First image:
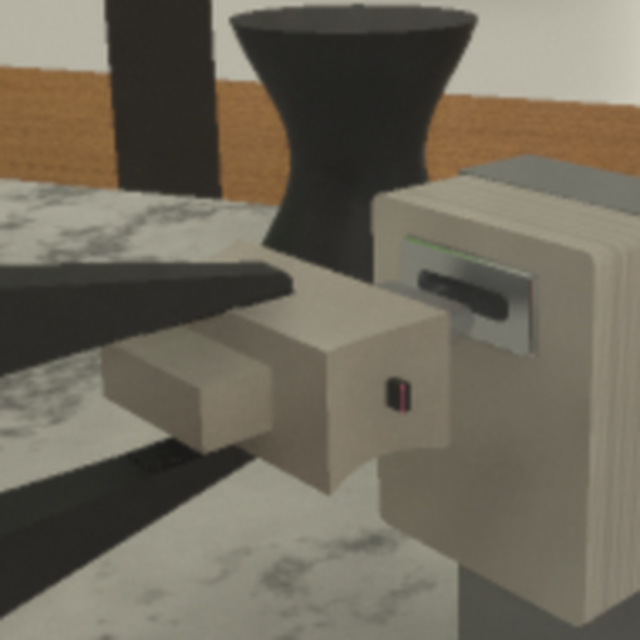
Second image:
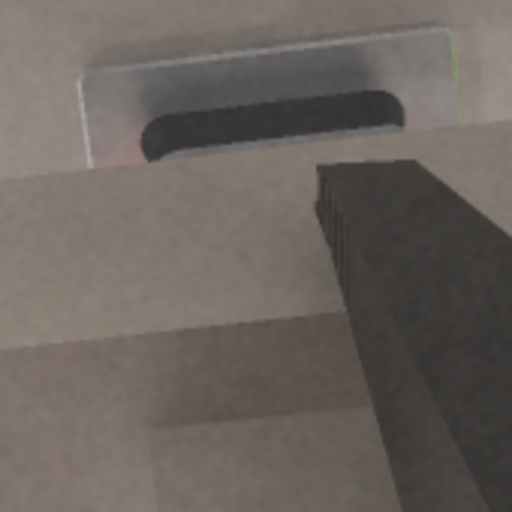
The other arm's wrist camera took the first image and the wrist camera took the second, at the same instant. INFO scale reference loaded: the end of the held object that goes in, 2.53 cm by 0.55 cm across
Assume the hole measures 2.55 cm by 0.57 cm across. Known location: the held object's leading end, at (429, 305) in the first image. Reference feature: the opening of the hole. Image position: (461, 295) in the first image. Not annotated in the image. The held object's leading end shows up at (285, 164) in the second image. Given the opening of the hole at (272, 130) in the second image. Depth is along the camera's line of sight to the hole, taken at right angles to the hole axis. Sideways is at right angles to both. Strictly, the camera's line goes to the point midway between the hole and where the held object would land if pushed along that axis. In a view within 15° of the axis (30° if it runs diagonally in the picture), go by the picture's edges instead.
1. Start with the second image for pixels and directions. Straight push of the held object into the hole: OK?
Yes. It's lined up and straight, so slide it straight in.
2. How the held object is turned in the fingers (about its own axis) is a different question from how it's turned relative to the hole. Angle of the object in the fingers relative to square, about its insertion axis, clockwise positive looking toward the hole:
-4°
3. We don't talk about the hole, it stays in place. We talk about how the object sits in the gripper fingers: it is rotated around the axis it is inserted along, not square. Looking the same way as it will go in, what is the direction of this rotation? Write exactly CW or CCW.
CCW
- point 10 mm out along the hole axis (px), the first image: (423, 307)
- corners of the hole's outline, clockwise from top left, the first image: (417, 267), (508, 296), (508, 325), (418, 294)
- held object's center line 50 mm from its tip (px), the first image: (203, 376)
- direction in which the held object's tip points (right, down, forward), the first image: [0.71, -0.19, 0.68]
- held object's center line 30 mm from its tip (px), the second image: (348, 335)
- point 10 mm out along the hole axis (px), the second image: (288, 172)
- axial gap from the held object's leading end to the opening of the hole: 8 mm
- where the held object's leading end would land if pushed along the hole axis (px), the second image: (272, 129)
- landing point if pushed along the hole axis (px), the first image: (461, 295)
